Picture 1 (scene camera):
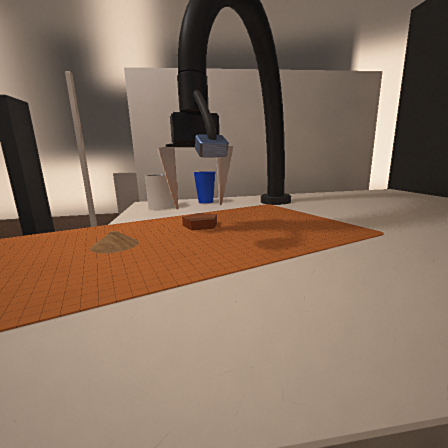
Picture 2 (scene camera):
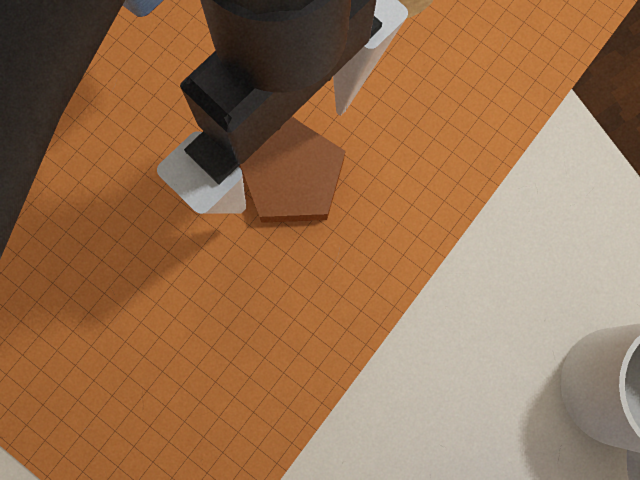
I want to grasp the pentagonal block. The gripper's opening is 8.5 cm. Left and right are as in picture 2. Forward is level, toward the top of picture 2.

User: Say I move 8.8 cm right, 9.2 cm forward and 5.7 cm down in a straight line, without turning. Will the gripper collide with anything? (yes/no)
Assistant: yes
